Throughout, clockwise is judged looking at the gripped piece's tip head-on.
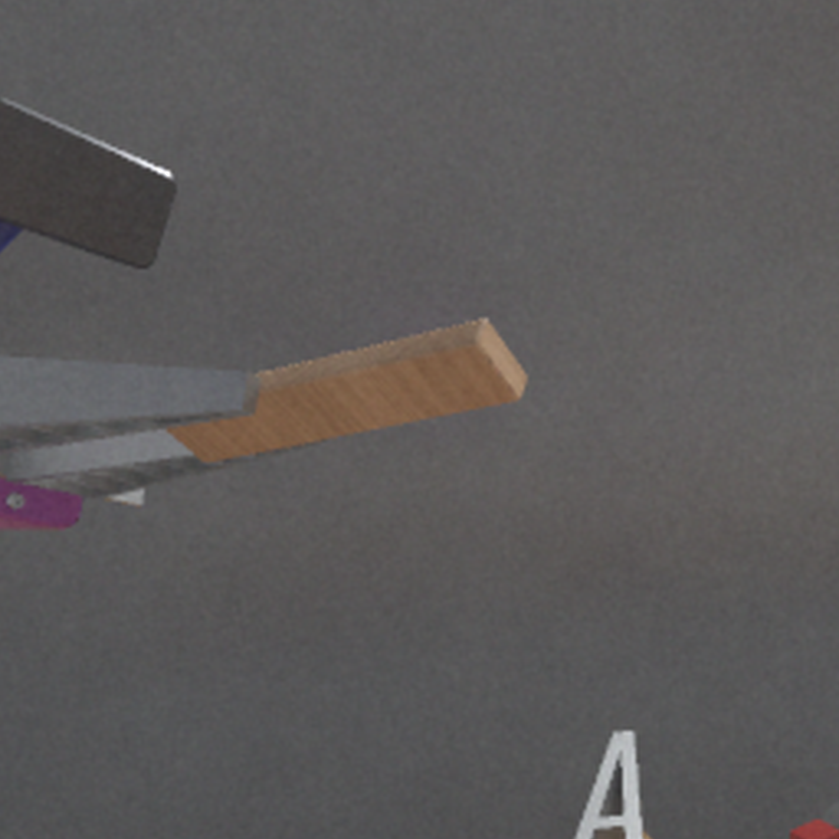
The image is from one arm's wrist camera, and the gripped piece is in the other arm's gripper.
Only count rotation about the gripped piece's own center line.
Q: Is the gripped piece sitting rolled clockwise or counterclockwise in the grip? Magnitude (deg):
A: 25° clockwise
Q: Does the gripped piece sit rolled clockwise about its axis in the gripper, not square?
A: Yes
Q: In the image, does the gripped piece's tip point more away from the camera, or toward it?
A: Toward
